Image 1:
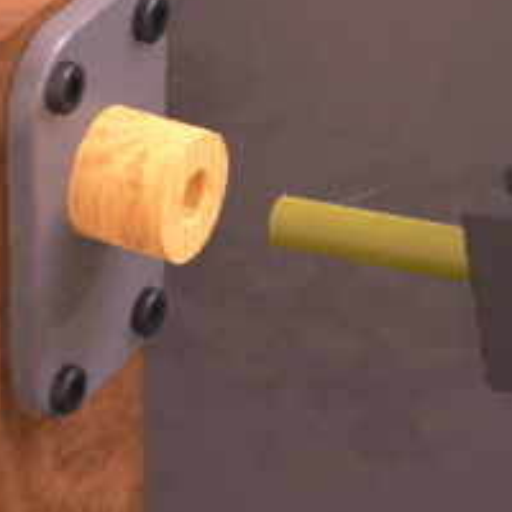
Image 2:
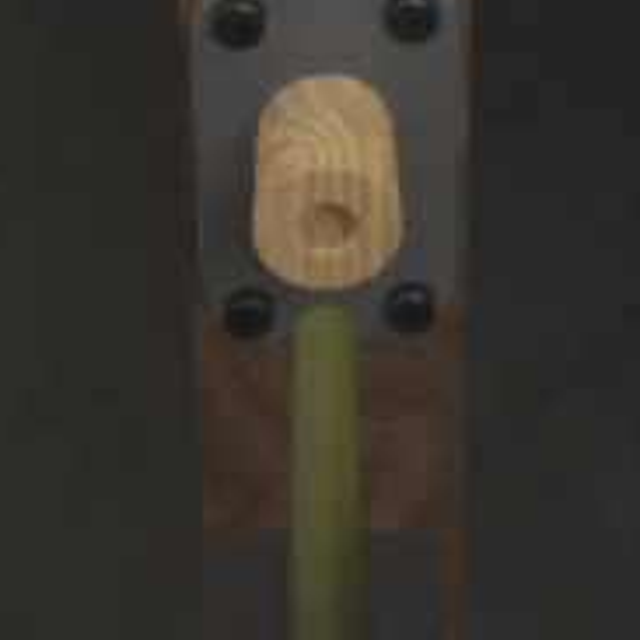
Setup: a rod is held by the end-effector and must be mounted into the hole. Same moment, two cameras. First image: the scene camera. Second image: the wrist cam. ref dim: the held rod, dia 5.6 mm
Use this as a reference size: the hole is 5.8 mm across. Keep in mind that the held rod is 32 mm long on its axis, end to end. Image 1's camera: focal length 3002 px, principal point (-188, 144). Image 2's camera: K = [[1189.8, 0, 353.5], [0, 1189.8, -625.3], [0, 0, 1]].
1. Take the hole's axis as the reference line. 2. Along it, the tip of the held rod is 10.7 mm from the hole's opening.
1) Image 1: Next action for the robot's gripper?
Tilt the rod's tail end 5° toward the bottom of the picture and 4° further from the camera, pivoting on its tip. Move the rod 0.07 cm further from the camera. Then slide it straight in.
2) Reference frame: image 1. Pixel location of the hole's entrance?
(195, 198)
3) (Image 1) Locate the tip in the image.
(280, 221)
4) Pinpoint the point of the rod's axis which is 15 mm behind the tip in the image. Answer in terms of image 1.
(408, 245)
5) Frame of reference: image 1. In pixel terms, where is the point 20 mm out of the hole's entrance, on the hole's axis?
(360, 247)
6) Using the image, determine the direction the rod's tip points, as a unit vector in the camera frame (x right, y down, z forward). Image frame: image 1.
[-0.81, -0.15, 0.57]
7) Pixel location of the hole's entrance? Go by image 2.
(327, 230)
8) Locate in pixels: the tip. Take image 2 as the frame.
(323, 332)
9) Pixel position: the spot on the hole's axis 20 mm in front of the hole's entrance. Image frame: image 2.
(330, 448)
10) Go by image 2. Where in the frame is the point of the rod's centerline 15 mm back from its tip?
(325, 504)
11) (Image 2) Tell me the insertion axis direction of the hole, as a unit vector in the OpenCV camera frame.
[-0.03, -0.23, 0.97]
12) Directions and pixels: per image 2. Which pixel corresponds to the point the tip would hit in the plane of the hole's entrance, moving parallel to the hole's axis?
(322, 225)
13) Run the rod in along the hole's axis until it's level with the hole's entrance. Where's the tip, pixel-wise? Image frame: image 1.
(193, 195)
